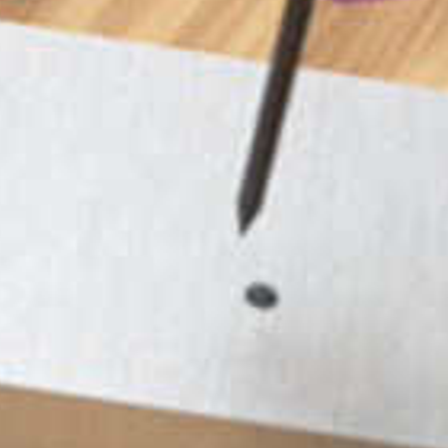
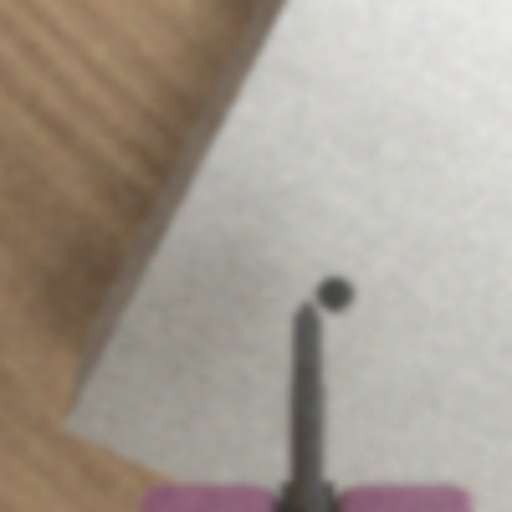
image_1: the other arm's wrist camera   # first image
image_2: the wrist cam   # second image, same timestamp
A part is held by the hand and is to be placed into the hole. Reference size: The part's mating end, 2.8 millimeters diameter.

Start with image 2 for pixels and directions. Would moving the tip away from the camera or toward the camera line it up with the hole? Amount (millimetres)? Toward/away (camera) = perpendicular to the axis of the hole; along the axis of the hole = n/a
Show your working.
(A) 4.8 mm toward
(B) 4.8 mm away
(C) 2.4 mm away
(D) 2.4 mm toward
Image 2: tip at (307,300), hole at (334,296)
Image 1: tip at (241,236), hole at (261,295)
Let g be the gap along the axis, d the offset away from image 2's camera, and s the offset to the right in image 2
s ≈ -2.5 mm
In image 2 it looks 0.4 mm out along the axis: 0.4 g + 0.92 d + 0.01 s = 0.4
In image 1 it looks 5.2 mm out along the axis: 0.7 g + 0.35 d + 0.62 s = 5.2
Solving: g = 12.0 mm, d = -4.8 mm
Answer: B

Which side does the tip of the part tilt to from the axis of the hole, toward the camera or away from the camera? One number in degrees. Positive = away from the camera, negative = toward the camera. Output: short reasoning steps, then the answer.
If it were straight, the part would be seen about 24° from end-on
It's seen about 27° from end-on
Its tail end leans 27 - 24 = 3° away from the camera, so its tip points toward the camera
Answer: -3

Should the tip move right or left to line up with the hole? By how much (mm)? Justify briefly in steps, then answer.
Tip at (307,300), hole at (334,296)
Gap along the axis ≈ 12.3 mm
Pushed straight in, it lands at (308,248)
Its miss has a component of 26.4 px left
Scale that way ≈ 10.51 px/mm
Offset = 26.4 / 10.51 = 2.5 mm
Answer: Right, 2.5 mm

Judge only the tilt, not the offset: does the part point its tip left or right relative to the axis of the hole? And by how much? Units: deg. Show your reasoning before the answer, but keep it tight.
Tip at (307,300)
30 mm back along its center line: (307,473)
If it were straight, that would be at (304,453)
The difference has a component of 3.3 px right
At about 12.6 px/mm, that's 3.3 / 12.6 = 0.3 mm
Its tail end leans asin(0.3 / 30) = 1° that way, so its tip points left
Answer: Left, 1°
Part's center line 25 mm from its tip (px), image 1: (291,38)
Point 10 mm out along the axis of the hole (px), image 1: (275,225)
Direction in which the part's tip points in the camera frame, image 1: [-0.15, 0.66, 0.74]
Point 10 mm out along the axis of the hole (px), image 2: (334,340)
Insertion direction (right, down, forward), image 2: [0.01, -0.42, 0.91]
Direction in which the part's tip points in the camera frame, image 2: [0.00, -0.48, 0.88]
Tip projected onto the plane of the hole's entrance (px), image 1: (225,321)
